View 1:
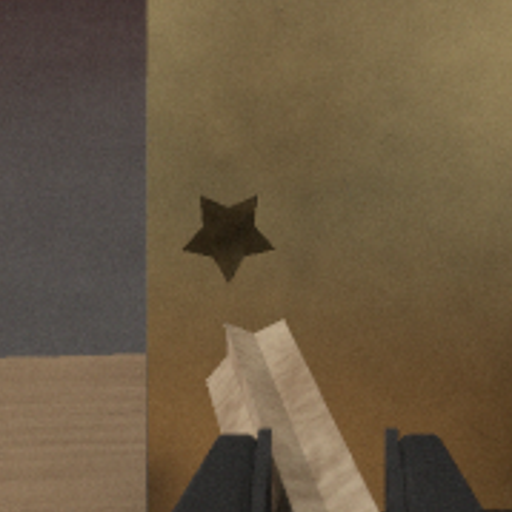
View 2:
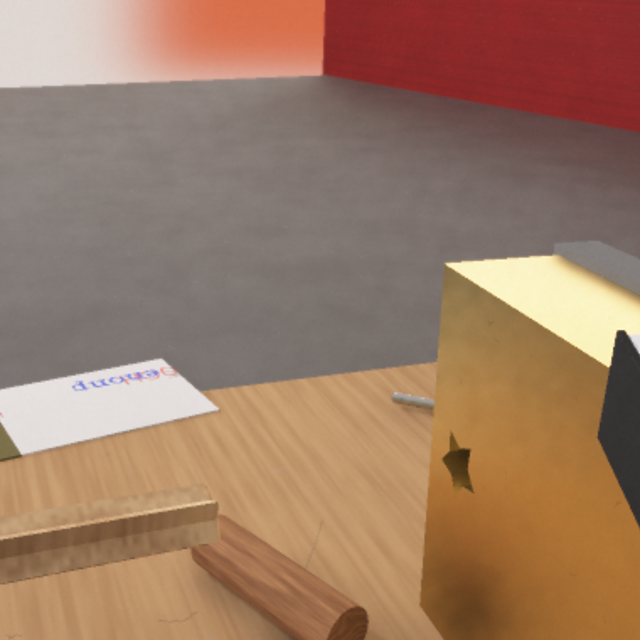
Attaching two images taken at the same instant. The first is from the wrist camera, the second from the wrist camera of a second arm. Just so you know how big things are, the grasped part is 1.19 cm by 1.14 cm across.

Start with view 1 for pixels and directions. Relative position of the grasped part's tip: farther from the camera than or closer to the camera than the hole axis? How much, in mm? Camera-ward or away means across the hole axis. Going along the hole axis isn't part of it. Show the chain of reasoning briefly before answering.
View 1: leading end at (253, 360), hole at (228, 234)
View 2: leading end at (212, 515), hole at (458, 465)
Let g be the gap along the axis, d the offset away from view 1's camera, and s the offset to the right in view 1
s ≈ 4.1 mm
In view 1 it looks 14.9 mm out along the axis: 0.27 g + 0.96 d - 0.03 s = 14.9
In view 2 it looks 48.2 mm out along the axis: 0.9 g + 0.24 d - 0.36 s = 48.2
Solving: g = 55.2 mm, d = 0.1 mm
So: 0.1 mm farther
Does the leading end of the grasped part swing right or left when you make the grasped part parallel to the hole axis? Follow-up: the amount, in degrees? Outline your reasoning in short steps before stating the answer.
Leading end at (253, 360)
30 mm back along its center line: (287, 445)
If it were straight, that would be at (252, 459)
The difference has a component of 33.8 px right
At about 9.41 px/mm, that's 33.8 / 9.41 = 3.6 mm
Its rear end leans asin(3.6 / 30) = 7° that way, so its leading end points left
So: 7° right
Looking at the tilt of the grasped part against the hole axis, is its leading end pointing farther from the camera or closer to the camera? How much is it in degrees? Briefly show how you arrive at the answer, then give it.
Leading end at (253, 360)
30 mm back along its center line: (287, 445)
If it were straight, that would be at (252, 459)
The difference has a component of 13.9 px closer to the camera
At about 9.43 px/mm, that's 13.9 / 9.43 = 1.5 mm
Its rear end leans asin(1.5 / 30) = 3° that way, so its leading end points farther from the camera
So: 3° farther
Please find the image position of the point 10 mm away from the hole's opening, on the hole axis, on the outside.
(227, 252)
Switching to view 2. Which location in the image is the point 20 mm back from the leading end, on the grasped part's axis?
(111, 533)
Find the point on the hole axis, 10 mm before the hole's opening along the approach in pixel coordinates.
(415, 471)
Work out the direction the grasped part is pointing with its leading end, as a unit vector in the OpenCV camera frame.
[0.91, -0.05, 0.42]
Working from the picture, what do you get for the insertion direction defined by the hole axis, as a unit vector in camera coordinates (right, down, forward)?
[0.95, -0.06, 0.30]
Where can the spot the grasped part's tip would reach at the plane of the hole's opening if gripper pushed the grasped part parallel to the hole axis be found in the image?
(467, 477)
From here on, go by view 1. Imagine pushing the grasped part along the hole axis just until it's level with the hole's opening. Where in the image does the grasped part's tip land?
(254, 237)
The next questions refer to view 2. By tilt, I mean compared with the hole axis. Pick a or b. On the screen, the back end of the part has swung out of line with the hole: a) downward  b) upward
a
